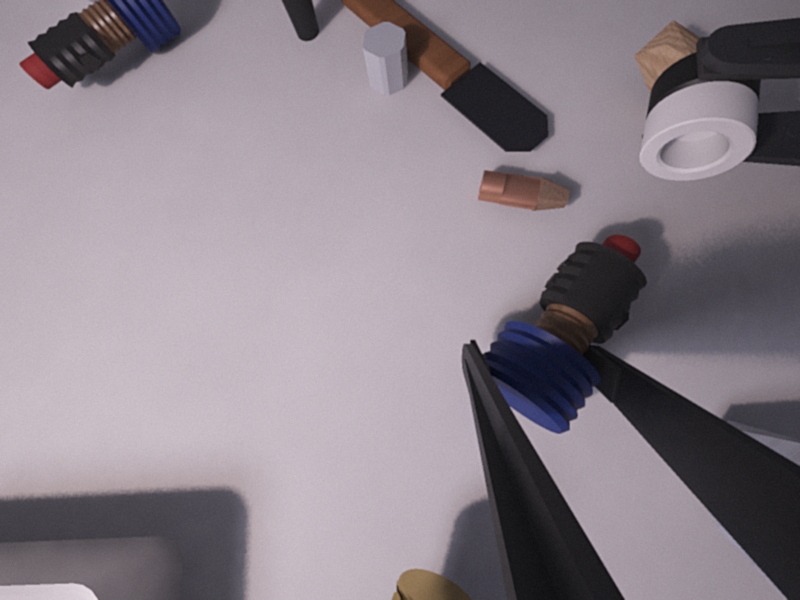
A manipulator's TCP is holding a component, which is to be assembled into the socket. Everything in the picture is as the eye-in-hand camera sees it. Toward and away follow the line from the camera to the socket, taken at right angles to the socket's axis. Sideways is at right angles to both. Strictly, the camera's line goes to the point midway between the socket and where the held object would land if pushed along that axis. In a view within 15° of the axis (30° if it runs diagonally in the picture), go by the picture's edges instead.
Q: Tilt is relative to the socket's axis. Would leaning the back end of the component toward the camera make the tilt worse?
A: Yes

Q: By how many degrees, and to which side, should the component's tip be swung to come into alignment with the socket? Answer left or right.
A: 18 degrees, left

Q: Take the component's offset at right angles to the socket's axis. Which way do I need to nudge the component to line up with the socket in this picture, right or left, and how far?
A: Right, 14.4 mm

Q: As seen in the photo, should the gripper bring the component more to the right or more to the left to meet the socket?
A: It should bring it more to the right.

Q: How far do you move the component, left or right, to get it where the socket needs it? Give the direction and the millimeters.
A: 14.4 mm right

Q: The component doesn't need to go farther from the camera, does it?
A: No, it doesn't.

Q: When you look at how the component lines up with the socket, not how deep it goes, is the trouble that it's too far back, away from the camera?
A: Yes
